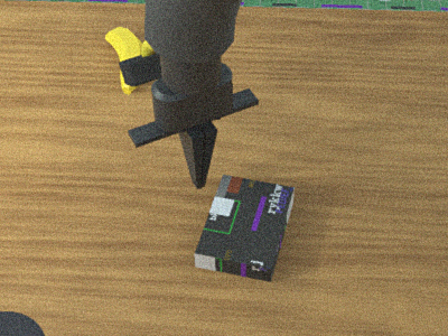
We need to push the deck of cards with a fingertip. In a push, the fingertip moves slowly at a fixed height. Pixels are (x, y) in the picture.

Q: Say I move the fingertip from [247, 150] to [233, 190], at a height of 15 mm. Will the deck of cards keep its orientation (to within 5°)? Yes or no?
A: No
